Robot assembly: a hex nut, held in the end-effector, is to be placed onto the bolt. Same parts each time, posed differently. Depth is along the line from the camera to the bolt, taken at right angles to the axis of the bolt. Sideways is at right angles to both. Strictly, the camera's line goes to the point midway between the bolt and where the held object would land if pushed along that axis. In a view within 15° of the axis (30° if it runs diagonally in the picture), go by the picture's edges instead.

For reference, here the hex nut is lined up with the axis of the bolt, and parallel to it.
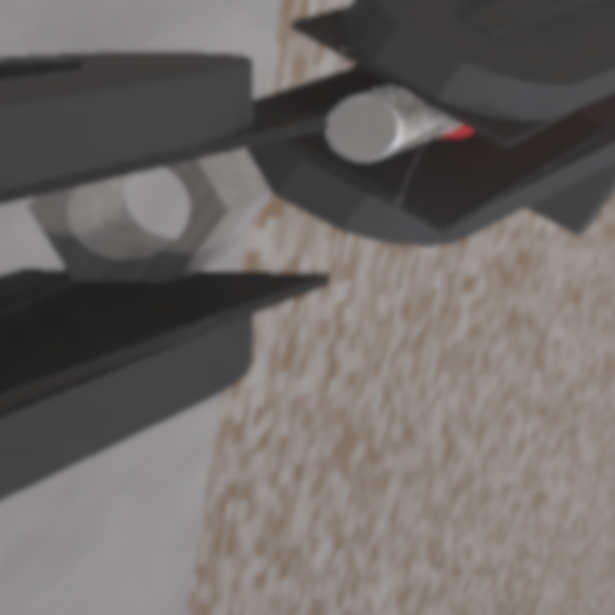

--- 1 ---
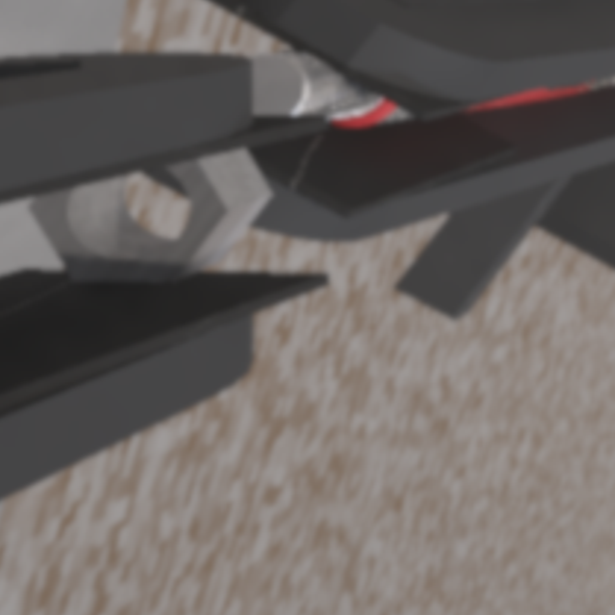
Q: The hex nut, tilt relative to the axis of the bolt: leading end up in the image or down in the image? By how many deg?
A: Up, 6 deg
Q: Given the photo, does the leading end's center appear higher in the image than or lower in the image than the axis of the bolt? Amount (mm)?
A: Lower, 7 mm
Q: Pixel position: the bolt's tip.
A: (263, 89)

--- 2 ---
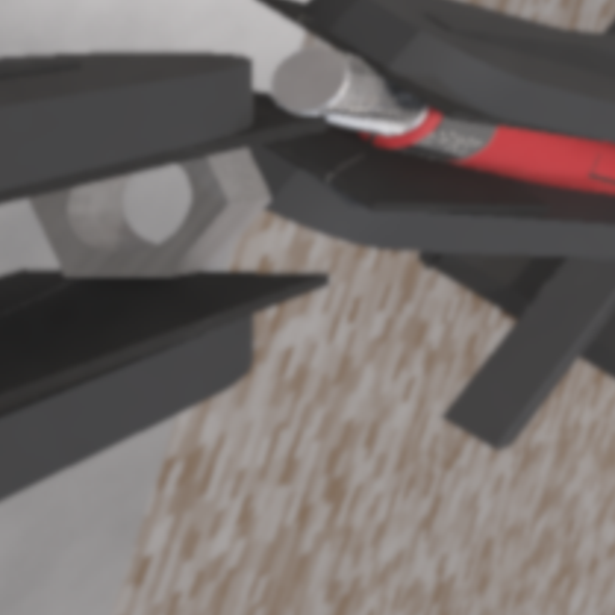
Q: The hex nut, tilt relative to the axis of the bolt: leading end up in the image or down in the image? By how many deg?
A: Up, 8 deg
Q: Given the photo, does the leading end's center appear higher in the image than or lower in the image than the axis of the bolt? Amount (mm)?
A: Lower, 10 mm
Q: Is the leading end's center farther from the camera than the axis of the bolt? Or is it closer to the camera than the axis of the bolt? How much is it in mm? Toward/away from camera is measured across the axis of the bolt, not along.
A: Closer, 6 mm
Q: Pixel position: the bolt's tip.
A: (309, 79)

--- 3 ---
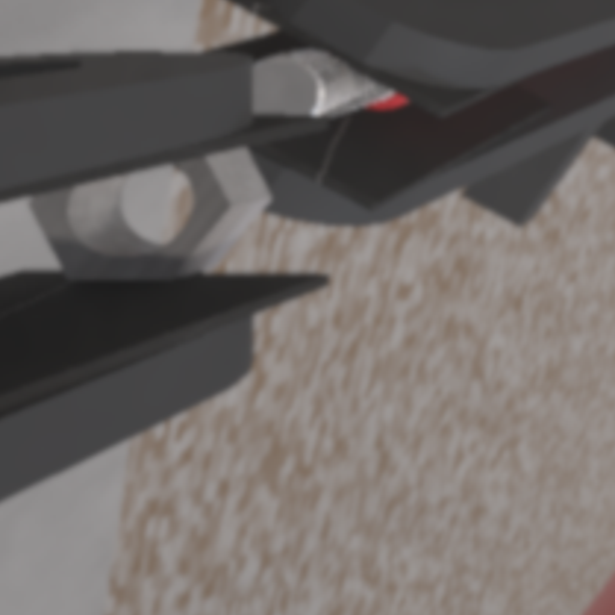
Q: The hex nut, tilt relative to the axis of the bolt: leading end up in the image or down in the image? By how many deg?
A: Down, 7 deg
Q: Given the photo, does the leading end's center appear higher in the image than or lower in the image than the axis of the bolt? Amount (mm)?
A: Lower, 5 mm
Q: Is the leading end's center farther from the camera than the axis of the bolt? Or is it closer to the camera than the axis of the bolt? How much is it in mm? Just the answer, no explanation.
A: Farther, 2 mm
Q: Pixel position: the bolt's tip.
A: (279, 94)

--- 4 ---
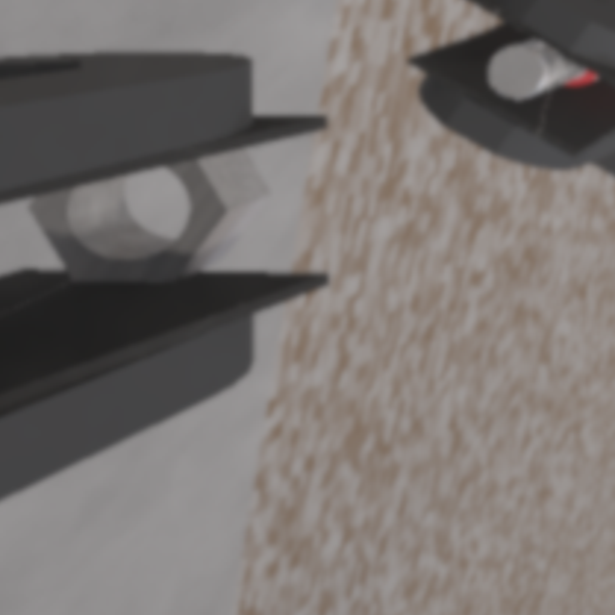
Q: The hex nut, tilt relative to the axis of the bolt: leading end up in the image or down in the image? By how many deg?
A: 0 deg
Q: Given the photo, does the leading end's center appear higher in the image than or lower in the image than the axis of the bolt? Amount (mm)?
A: 0 mm
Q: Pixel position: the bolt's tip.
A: (517, 72)

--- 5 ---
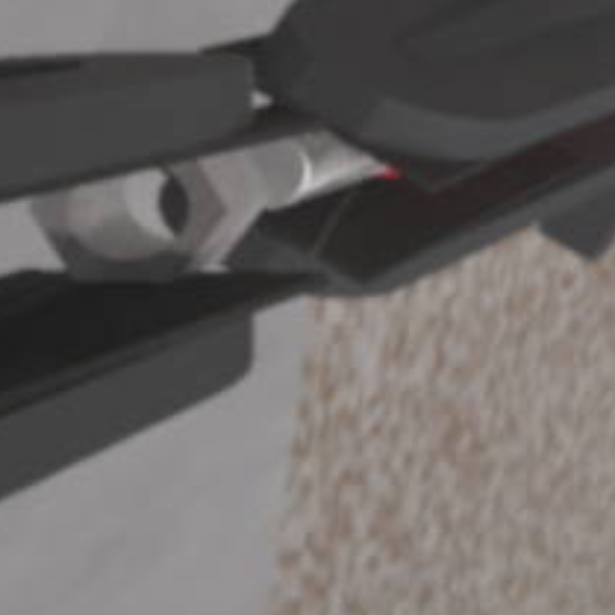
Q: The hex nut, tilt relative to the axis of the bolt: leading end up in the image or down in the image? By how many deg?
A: Up, 1 deg
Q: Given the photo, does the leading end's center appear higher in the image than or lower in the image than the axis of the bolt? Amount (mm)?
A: Higher, 1 mm
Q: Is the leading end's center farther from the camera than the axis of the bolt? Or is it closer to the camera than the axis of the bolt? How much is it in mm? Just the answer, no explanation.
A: Closer, 2 mm
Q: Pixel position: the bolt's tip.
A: (266, 171)

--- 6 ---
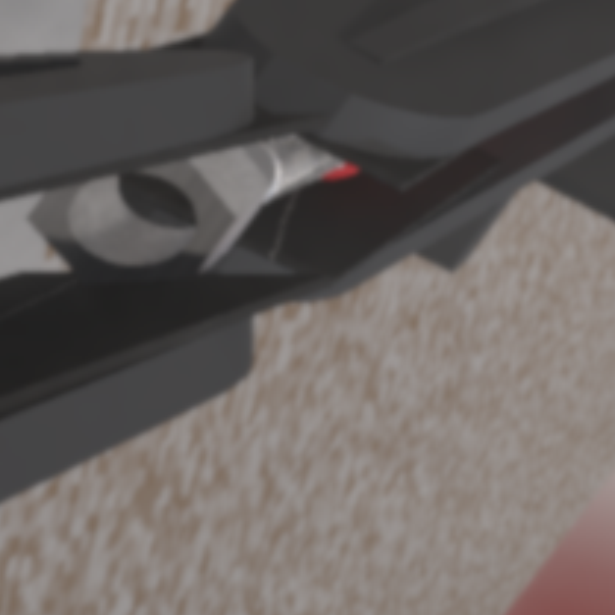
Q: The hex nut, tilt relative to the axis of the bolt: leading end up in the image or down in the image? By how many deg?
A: Up, 11 deg
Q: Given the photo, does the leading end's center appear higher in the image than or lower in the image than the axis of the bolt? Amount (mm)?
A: Higher, 1 mm
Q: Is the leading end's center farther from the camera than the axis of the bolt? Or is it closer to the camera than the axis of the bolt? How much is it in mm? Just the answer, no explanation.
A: Closer, 1 mm
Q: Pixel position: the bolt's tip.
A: (233, 173)

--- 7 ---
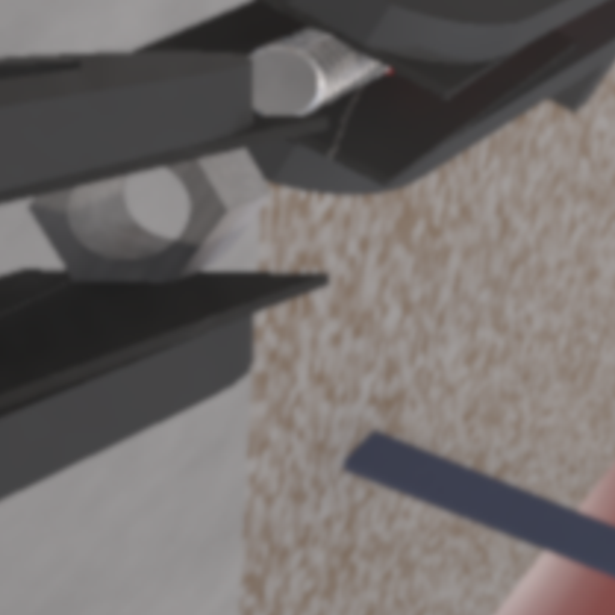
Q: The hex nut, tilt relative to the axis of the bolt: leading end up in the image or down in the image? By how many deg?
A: Down, 7 deg
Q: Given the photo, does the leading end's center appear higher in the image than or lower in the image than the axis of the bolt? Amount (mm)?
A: Lower, 4 mm
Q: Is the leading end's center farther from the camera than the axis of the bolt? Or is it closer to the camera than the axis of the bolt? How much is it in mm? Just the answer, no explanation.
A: Farther, 2 mm
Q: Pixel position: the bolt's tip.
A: (279, 82)
